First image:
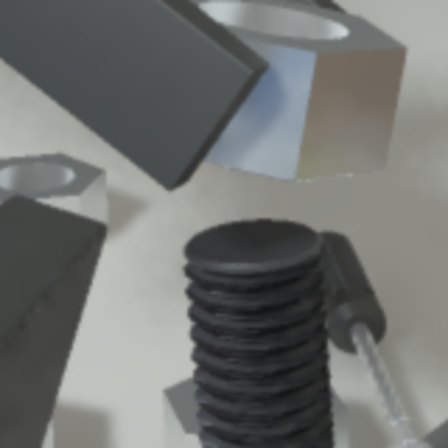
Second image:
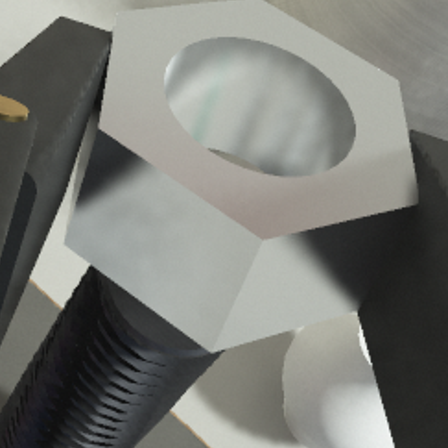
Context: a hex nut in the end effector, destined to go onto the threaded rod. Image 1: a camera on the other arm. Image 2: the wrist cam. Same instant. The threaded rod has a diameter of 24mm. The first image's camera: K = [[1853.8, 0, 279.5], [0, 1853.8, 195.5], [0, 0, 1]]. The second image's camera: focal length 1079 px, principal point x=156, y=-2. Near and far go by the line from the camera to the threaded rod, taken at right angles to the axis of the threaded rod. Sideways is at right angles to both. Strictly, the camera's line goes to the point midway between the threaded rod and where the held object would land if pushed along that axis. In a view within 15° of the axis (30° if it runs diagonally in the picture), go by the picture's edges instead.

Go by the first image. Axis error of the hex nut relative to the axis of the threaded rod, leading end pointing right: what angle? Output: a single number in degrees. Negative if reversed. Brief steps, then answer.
Leading end at x=252, y=141
20 mm back along its center line: x=272, y=22
If it were straight, that would be at x=243, y=21
The difference has a component of 28.5 px right
At about 6.27 px/mm, that's 28.5 / 6.27 = 4.5 mm
Its back end leans asin(4.5 / 20) = 13° that way, so its leading end points left
Final answer: -13
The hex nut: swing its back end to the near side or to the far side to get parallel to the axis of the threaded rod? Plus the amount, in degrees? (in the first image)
2 degrees to the near side
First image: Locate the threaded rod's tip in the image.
x=252, y=240
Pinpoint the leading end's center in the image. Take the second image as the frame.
x=214, y=213
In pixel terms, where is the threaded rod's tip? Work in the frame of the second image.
x=178, y=276
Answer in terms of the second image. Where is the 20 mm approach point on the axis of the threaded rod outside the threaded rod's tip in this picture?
x=227, y=210
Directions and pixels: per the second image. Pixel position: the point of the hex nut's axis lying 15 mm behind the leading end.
x=247, y=133
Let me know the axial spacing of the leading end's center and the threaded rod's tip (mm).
16.9
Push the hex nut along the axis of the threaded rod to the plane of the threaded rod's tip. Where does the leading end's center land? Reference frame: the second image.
x=174, y=268
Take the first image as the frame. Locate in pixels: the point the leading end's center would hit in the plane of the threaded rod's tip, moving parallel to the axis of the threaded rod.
x=259, y=239
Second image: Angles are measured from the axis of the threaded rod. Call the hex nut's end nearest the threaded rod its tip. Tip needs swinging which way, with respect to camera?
Away from the camera.
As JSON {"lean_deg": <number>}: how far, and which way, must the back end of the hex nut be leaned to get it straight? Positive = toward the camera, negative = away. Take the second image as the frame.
{"lean_deg": 9}
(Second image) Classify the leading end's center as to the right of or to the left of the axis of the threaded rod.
Left
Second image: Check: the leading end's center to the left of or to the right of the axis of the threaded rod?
Left
